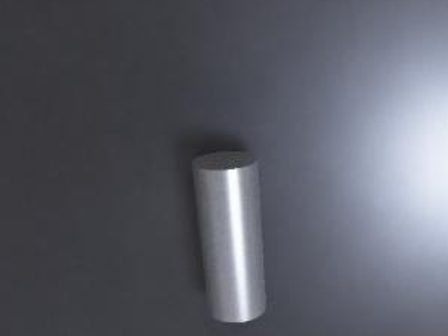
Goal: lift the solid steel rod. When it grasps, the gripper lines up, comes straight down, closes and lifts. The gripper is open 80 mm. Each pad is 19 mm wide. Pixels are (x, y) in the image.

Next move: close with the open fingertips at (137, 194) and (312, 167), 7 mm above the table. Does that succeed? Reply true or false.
true
